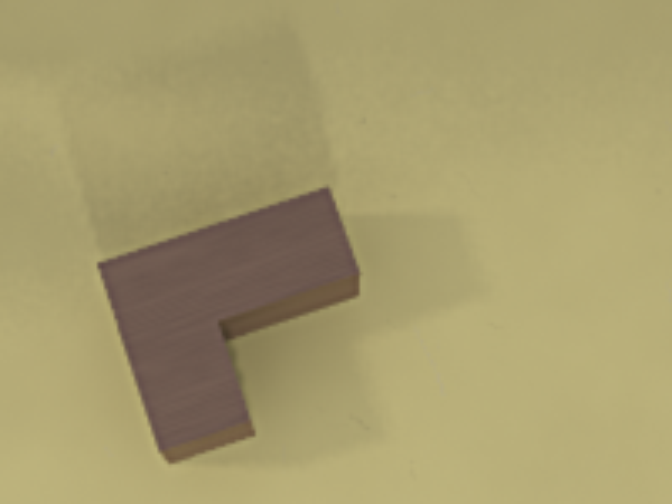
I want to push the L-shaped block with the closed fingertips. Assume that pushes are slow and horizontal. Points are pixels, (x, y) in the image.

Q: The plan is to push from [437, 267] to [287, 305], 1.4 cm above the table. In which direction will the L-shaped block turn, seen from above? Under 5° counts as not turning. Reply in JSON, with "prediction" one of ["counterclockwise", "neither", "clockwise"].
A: {"prediction": "neither"}
